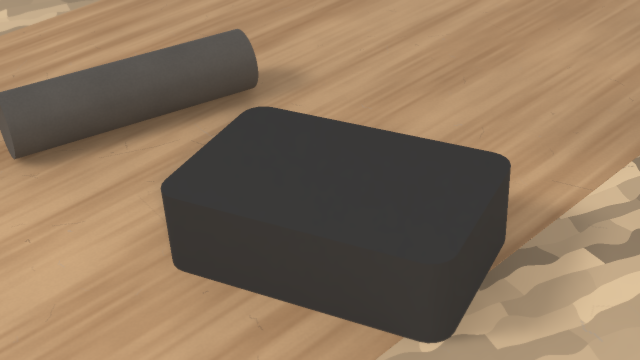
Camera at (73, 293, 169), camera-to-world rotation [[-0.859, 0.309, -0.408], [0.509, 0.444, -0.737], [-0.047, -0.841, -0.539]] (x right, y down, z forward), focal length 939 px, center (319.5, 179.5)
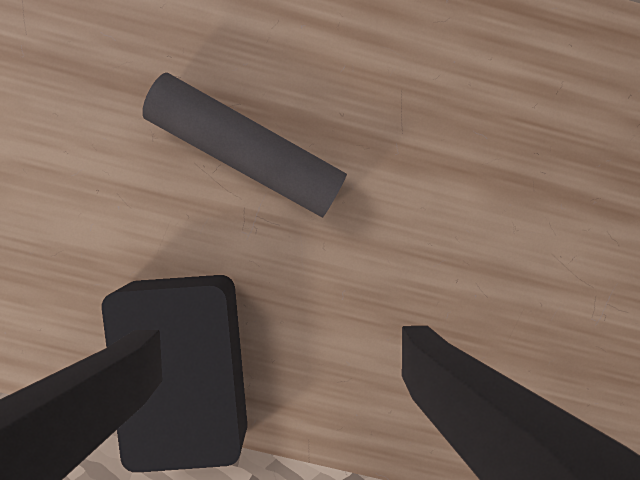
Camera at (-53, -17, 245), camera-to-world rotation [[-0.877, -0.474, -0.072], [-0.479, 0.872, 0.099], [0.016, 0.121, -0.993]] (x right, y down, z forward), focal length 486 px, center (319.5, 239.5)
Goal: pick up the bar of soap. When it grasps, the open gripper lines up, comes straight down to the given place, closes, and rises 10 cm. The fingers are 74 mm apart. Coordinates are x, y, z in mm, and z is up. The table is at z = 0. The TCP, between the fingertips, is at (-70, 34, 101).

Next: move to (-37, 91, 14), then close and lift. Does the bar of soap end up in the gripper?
Yes.

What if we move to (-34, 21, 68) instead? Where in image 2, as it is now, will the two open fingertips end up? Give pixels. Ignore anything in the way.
(116, 248) and (318, 245)

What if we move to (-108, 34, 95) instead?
(272, 403) and (499, 399)

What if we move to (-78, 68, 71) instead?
(165, 413) and (362, 409)

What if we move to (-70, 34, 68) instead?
(187, 325) and (386, 321)
